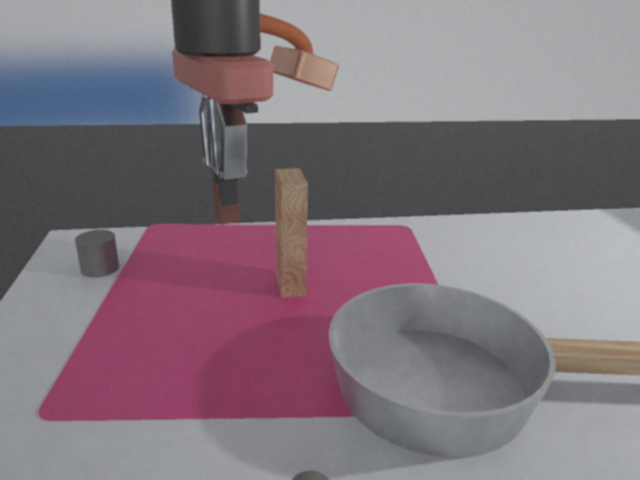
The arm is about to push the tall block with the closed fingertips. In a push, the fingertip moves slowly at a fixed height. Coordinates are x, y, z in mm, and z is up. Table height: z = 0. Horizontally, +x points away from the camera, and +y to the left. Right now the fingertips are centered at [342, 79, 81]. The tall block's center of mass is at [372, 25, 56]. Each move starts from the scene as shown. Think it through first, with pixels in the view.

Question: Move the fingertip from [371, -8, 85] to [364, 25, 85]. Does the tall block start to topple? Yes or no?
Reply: Center of mass: [290, 233]
Path: [326, 206] to [289, 208]
The push is 85 mm up, and the edge of the base is 12 mm past the center of mass.
Tipping takes table friction over about 0.1, and most tables have more.
Answer: Yes

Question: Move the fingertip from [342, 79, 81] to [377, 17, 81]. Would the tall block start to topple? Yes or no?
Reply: Center of mass: [290, 233]
Path: [227, 219] to [299, 206]
The push is 81 mm up, and the edge of the base is 14 mm past the center of mass.
Tipping takes table friction over about 0.2, and most tables have more.
Answer: Yes

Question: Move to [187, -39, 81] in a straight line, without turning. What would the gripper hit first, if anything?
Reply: Path of the gripper's tip: [227, 219] to [378, 321]
Height above the table: 81 mm to 81 mm
Nothing is in the way.
Answer: Nothing

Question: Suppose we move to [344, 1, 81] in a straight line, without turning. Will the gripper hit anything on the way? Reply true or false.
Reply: Path of the gripper's tip: [227, 219] to [315, 220]
Height above the table: 81 mm to 81 mm
After 40 mm, a finger hits the tall block at [281, 184].
Answer: true
